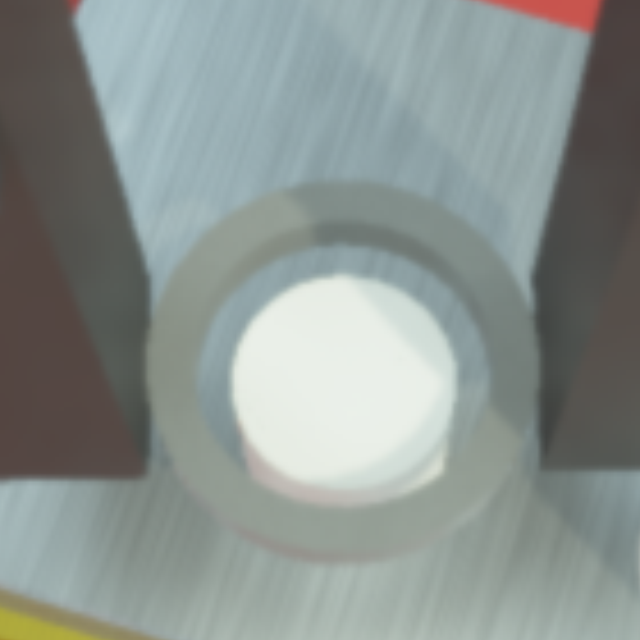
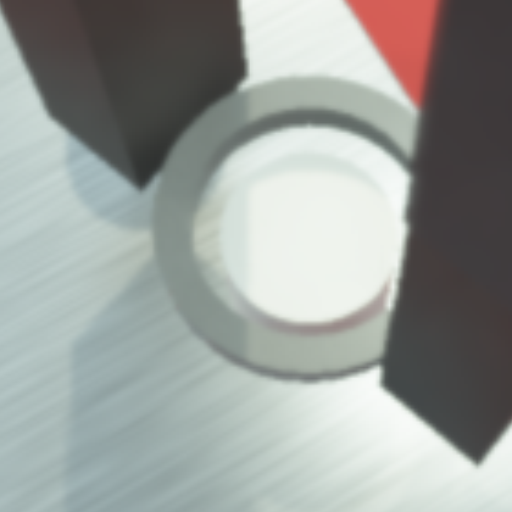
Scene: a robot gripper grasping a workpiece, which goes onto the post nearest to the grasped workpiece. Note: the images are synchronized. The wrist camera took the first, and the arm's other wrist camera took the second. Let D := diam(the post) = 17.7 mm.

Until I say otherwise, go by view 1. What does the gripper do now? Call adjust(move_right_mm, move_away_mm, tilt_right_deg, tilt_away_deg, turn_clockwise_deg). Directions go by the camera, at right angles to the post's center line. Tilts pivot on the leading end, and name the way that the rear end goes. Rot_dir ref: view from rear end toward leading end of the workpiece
adjust(0.1, 0.0, 0, 0, 0)
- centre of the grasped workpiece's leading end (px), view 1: [343, 380]
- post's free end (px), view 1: [344, 381]
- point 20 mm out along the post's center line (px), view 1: [342, 287]
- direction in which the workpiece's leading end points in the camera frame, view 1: [-0.03, 0.26, 0.97]
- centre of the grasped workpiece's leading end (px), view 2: [310, 235]
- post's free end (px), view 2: [309, 235]
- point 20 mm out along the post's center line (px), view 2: [307, 160]
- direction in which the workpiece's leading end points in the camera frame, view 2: [-0.03, 0.26, 0.97]
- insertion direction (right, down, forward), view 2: [-0.03, 0.26, 0.97]
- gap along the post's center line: 0.2 mm
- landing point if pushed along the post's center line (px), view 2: [310, 236]
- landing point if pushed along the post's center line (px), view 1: [343, 381]
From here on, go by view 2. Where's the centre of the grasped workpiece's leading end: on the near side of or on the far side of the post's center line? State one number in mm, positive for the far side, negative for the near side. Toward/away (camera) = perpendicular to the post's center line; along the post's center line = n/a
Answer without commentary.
0.0
